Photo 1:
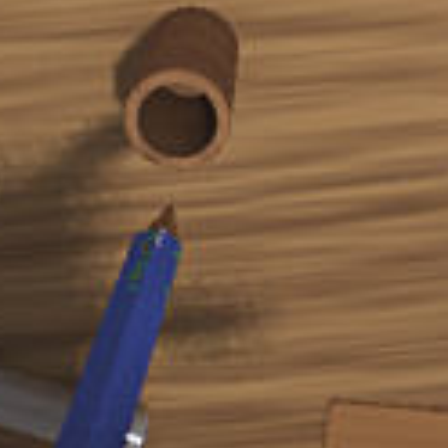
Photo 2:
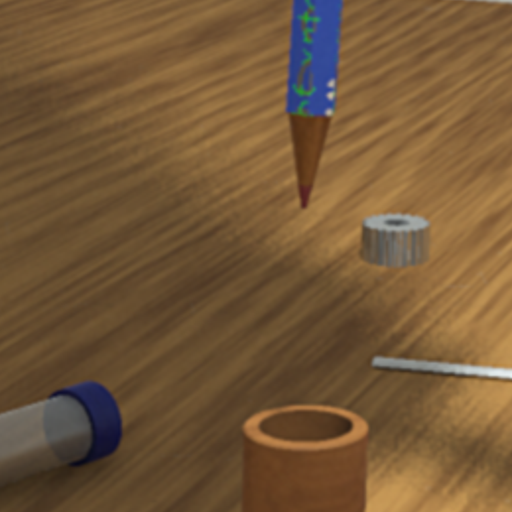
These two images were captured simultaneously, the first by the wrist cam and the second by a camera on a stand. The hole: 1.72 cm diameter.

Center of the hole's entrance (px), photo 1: [177, 121]
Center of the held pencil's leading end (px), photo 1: [170, 208]
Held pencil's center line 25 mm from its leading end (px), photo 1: [149, 270]
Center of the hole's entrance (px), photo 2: [306, 425]
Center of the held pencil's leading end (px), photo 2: [303, 208]
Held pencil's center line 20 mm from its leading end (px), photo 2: [311, 98]
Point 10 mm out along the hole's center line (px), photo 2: [307, 373]
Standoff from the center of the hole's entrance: 42 mm
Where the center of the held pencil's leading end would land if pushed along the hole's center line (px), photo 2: [298, 428]
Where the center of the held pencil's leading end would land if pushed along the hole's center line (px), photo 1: [186, 123]
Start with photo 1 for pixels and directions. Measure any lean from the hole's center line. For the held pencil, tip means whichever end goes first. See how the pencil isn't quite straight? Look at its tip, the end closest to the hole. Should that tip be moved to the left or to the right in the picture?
Left
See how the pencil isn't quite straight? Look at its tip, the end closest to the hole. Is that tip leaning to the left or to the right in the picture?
Right
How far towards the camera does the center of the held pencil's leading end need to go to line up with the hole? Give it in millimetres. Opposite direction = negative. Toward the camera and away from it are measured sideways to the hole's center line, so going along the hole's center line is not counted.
0
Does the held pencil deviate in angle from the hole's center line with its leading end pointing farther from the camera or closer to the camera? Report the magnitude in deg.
0 deg
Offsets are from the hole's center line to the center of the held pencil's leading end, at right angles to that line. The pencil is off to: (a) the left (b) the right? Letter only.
b
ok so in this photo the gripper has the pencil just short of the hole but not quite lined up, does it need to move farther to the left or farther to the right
farther to the left
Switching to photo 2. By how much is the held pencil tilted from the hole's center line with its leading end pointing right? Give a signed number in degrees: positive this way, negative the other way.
-2
